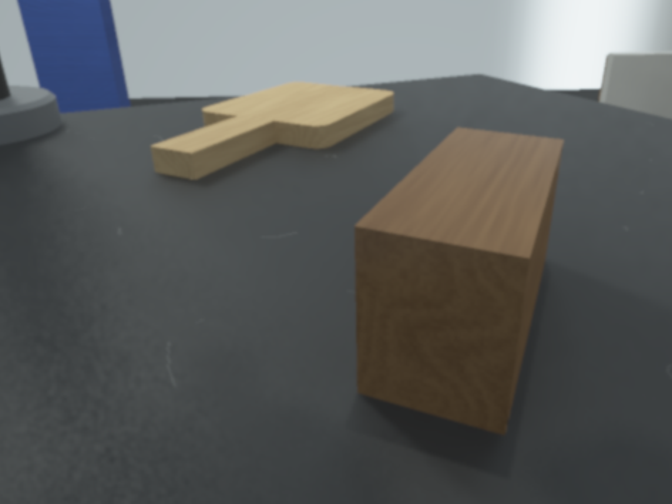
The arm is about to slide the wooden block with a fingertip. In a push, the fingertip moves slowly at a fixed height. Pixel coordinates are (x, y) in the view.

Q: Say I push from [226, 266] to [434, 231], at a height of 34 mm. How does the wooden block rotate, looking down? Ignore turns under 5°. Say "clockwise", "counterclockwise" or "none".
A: counterclockwise
